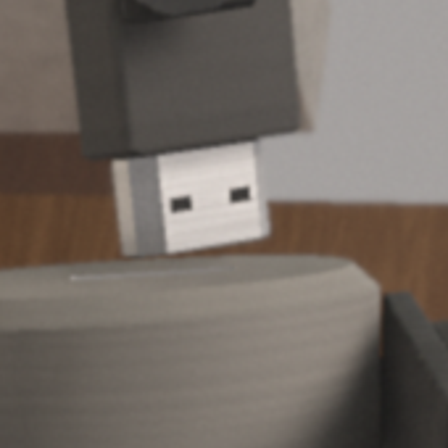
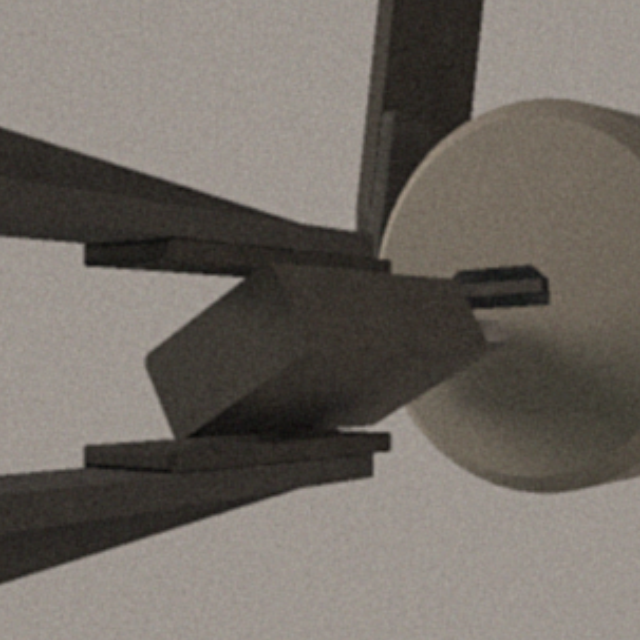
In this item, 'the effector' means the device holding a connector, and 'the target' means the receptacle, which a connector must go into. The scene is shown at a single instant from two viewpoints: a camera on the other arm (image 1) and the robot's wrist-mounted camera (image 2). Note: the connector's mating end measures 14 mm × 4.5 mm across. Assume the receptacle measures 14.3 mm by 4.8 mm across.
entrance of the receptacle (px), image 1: x=153, y=273
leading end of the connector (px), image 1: x=202, y=246
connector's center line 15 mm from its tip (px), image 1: x=185, y=79
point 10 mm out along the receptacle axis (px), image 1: x=147, y=156
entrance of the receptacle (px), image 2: x=494, y=288
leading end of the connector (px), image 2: x=454, y=354
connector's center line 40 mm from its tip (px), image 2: x=229, y=353
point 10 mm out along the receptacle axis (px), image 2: x=444, y=287
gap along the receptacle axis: 1.6 mm
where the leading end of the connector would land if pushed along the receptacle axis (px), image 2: x=462, y=353
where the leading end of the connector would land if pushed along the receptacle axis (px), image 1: x=203, y=264
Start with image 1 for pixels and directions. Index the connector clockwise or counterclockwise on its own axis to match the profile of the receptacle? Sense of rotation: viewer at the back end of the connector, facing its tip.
clockwise
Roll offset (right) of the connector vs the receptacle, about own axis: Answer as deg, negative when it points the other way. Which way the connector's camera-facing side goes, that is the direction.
28
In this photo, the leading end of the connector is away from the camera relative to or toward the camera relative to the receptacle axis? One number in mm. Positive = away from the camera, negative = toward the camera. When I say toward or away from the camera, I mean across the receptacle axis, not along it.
7.6
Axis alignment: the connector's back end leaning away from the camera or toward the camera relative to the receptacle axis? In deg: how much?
toward, 2 deg
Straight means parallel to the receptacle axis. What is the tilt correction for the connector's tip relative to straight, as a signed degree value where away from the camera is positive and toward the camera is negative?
-2°
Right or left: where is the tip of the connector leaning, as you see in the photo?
right
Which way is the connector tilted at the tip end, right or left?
Right
